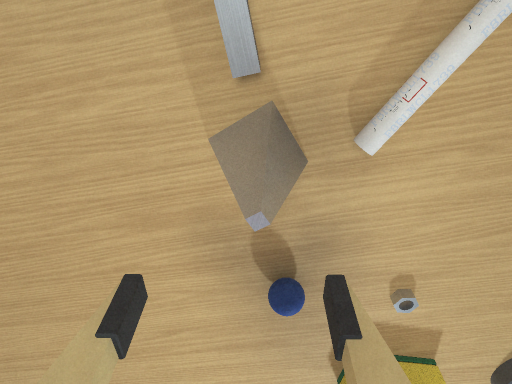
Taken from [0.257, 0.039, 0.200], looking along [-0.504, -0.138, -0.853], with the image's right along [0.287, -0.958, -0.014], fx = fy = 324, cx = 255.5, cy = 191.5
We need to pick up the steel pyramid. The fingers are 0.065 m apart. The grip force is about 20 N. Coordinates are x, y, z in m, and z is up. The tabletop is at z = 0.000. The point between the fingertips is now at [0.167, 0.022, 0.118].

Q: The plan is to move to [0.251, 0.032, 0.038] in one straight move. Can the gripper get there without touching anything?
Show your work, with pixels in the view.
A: Path of the gripper's tip: [234, 285] to [272, 13]
Height above the table: 0.118 m to 0.038 m
Nothing is in the way.
Answer: Yes.

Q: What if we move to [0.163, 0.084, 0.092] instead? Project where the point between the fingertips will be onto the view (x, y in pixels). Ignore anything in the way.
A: [89, 212]

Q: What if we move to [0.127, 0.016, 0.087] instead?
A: [229, 295]
